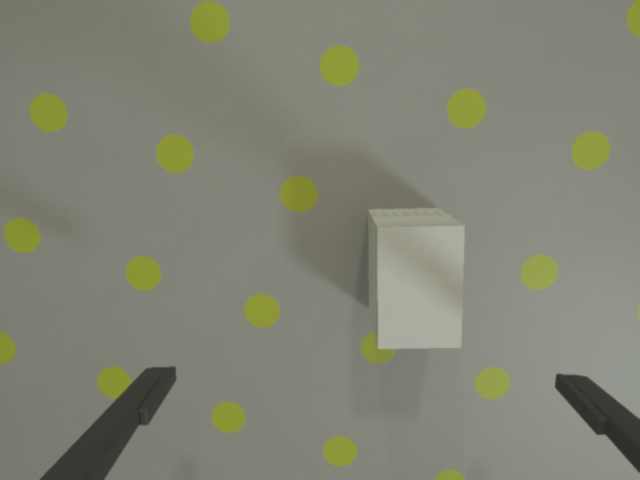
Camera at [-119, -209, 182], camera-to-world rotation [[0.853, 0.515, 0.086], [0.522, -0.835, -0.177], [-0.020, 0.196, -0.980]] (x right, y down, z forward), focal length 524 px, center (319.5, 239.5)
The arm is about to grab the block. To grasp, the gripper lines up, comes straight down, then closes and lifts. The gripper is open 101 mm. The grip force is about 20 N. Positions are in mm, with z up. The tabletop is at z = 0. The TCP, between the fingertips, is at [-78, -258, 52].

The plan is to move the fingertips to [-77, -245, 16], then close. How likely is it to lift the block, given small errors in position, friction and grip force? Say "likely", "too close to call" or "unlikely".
likely

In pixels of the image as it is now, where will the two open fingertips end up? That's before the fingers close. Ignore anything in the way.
[230, 297] and [536, 302]

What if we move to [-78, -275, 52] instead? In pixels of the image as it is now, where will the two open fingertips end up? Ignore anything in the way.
[147, 421] and [517, 429]
